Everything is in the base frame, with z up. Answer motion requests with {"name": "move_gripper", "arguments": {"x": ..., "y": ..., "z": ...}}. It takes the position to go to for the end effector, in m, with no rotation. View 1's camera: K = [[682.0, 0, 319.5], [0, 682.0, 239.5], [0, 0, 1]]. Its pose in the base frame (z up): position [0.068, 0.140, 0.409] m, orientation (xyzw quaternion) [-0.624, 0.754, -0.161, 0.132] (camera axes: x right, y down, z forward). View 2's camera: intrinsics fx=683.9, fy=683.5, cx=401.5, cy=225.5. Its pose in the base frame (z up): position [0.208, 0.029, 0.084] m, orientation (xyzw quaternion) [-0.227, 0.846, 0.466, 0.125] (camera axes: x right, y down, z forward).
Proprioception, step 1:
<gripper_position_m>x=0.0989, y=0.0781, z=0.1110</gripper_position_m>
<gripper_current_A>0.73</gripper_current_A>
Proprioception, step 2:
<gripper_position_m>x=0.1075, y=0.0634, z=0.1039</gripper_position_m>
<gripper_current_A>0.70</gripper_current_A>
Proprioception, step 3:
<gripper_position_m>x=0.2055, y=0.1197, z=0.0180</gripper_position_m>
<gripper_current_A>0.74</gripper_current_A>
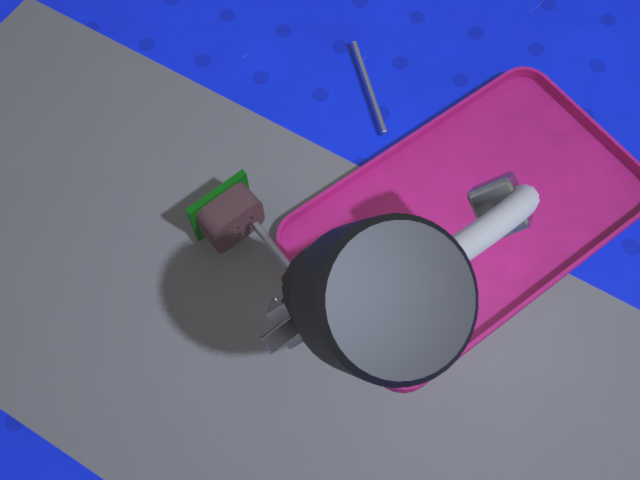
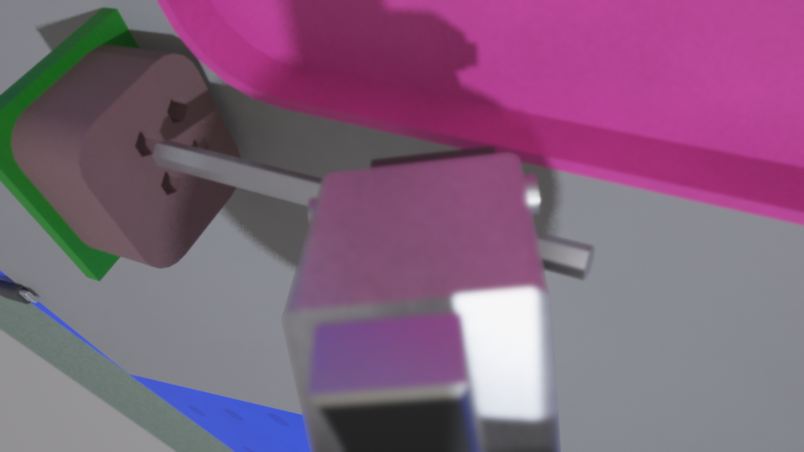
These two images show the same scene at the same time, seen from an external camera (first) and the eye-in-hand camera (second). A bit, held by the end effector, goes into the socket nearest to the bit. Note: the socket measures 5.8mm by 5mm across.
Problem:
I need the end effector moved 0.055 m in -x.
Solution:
{"name": "move_gripper", "arguments": {"x": 0.1505, "y": 0.1197, "z": 0.0180}}
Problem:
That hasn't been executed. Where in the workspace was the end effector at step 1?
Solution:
x=0.0989, y=0.0781, z=0.1110
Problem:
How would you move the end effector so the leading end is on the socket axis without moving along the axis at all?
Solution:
{"name": "move_gripper", "arguments": {"x": 0.2055, "y": 0.1197, "z": 0.0165}}
